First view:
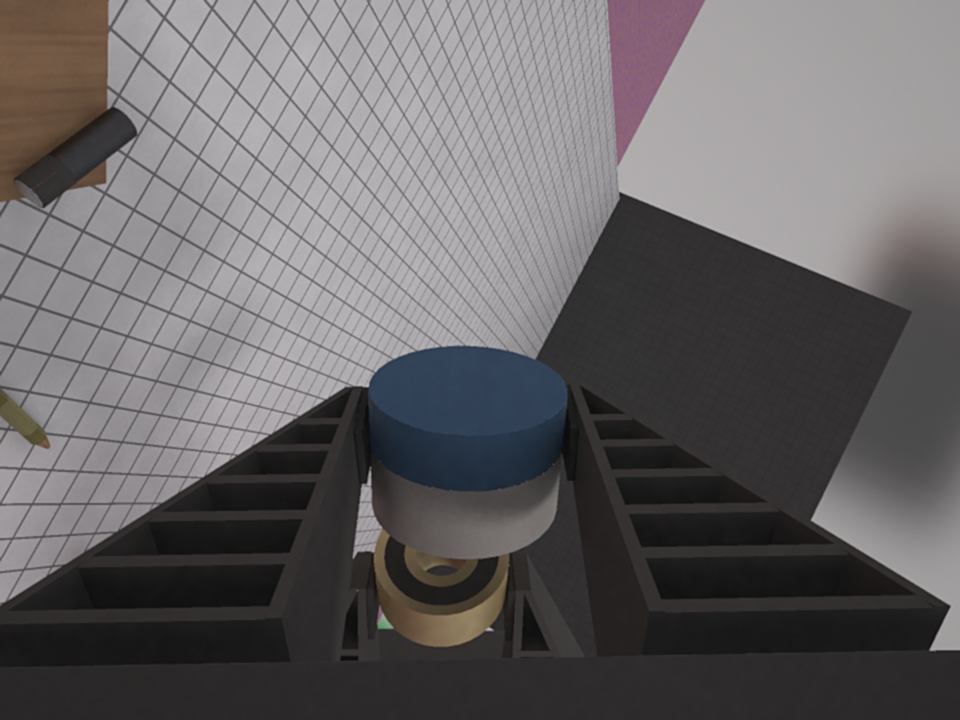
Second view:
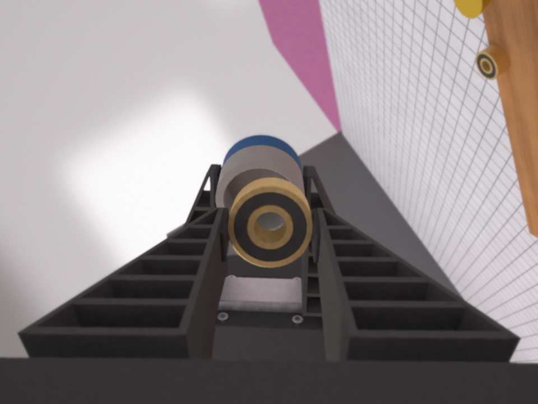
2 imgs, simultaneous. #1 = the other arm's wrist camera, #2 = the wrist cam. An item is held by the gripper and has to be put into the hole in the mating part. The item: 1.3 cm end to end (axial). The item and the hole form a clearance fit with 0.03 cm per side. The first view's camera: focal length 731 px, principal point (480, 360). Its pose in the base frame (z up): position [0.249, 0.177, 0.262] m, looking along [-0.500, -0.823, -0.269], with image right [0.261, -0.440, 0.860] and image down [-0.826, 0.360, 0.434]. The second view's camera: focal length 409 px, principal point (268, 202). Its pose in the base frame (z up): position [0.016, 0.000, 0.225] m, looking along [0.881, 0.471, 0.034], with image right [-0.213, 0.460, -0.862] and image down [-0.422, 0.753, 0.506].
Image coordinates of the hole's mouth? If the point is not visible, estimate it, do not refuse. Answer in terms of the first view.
(464, 498)
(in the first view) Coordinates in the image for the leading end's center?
(441, 553)
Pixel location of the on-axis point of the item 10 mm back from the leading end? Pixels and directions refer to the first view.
(441, 579)
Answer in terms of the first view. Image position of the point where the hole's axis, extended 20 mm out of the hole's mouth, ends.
(461, 580)
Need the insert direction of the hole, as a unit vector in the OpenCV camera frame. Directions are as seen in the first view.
[0.04, -0.91, -0.42]
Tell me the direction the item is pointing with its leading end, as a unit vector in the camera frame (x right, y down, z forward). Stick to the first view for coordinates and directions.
[0.03, -0.74, -0.67]
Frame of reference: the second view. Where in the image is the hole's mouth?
(260, 200)
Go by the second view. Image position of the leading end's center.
(270, 216)
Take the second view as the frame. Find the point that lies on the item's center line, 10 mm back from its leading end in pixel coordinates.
(270, 225)
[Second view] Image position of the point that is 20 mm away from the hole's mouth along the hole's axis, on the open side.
(258, 231)
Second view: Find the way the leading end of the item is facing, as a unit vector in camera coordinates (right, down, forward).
[0.02, -0.26, 0.97]
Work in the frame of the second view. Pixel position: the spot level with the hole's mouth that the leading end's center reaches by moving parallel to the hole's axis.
(271, 191)
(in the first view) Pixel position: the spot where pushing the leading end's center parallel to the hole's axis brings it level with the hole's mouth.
(443, 484)
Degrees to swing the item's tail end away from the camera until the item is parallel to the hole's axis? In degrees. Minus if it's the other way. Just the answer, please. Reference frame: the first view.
-17.3
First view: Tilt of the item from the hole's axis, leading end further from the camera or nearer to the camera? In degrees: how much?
nearer, 17.3°
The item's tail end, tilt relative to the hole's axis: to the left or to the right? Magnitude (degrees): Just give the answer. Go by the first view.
right, 0.4°
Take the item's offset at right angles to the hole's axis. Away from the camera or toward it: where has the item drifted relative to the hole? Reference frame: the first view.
Away from it
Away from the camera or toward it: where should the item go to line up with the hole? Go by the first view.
Toward it
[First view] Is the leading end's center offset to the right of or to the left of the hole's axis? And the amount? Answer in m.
left, 0.004 m
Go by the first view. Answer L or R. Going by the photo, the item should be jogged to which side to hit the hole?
R
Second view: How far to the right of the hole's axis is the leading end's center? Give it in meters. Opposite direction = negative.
0.004
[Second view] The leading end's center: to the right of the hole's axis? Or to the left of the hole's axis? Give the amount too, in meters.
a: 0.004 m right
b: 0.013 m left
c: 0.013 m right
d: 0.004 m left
a
